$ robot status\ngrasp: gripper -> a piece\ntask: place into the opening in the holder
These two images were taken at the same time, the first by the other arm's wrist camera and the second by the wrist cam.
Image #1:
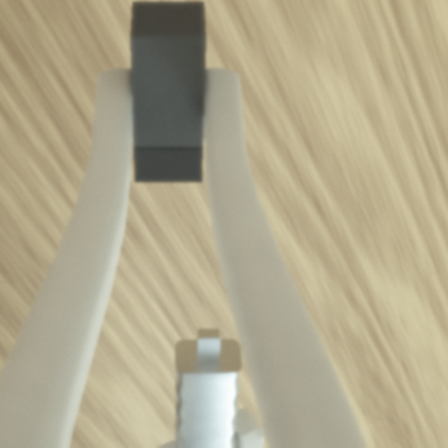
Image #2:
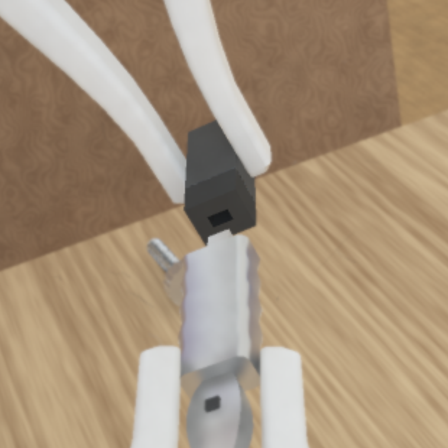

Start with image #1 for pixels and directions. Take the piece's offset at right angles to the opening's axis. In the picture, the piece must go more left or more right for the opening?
More left
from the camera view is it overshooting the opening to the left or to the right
to the right
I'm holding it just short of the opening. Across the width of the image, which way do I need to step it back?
To the left.
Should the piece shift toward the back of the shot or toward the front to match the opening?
Toward the back
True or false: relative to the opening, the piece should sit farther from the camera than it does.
True
